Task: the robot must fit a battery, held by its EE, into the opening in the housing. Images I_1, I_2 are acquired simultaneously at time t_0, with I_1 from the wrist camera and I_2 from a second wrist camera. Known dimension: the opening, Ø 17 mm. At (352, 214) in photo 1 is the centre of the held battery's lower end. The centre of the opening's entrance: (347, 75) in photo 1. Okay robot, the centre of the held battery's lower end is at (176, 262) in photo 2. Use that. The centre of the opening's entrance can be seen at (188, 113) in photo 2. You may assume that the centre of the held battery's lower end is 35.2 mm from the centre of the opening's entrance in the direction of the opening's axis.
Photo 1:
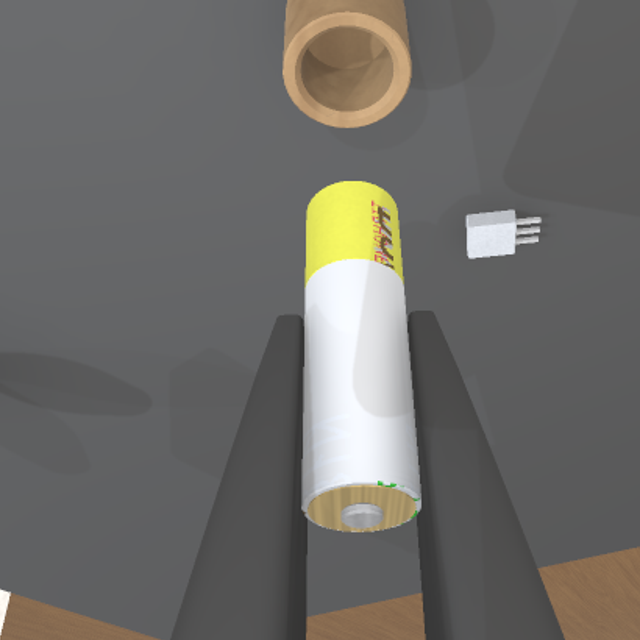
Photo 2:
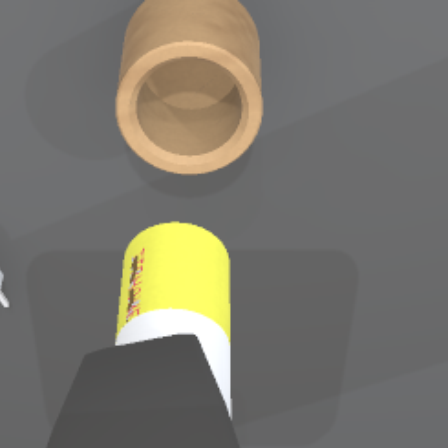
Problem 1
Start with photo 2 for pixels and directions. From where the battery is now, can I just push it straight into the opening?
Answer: Yes. It's lined up and straight, so push it straight in.
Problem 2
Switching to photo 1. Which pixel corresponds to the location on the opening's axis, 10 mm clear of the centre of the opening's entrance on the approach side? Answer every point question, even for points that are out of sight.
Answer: (348, 109)
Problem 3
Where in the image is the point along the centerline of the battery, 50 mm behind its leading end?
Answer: (361, 510)
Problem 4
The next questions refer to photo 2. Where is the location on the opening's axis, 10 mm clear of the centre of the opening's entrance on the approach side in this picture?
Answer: (187, 150)
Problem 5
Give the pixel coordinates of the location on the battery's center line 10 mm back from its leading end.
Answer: (174, 315)
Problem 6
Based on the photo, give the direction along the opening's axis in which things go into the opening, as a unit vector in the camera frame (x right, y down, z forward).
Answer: [0.04, -0.79, 0.61]
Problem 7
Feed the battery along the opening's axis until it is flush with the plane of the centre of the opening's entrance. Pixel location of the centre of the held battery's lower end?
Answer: (183, 115)
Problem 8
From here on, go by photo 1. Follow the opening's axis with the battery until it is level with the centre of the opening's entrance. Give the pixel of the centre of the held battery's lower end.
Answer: (347, 79)
